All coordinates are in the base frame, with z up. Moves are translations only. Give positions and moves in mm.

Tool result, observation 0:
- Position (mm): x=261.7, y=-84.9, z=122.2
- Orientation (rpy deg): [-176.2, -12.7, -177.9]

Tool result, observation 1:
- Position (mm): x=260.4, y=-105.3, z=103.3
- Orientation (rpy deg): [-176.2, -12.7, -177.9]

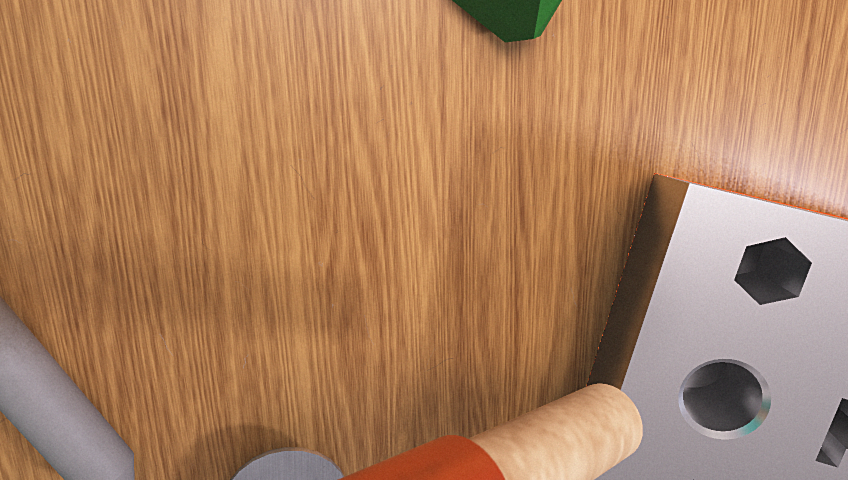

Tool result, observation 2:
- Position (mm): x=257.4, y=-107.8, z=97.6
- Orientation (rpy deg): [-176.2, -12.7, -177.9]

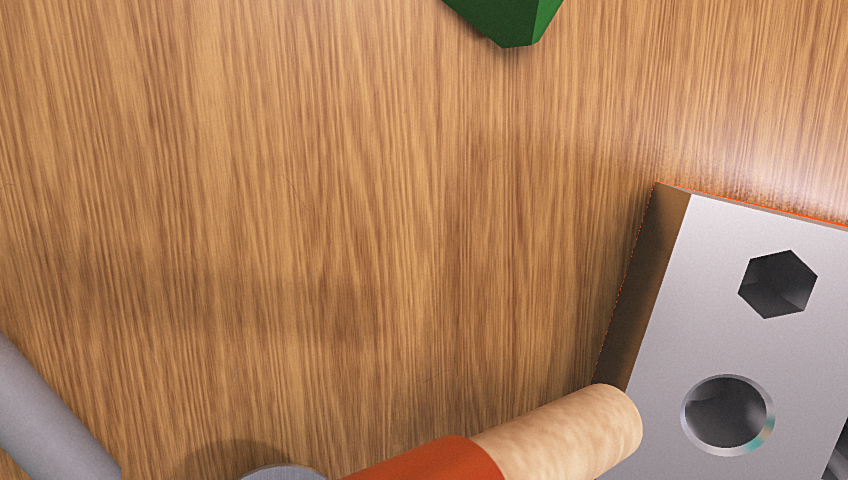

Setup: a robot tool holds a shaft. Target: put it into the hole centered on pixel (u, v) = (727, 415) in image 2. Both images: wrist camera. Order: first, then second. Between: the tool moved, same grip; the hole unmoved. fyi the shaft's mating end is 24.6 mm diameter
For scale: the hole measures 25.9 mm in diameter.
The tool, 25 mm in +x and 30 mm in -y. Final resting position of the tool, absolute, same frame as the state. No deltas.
x=282.4, y=-137.8, z=97.6
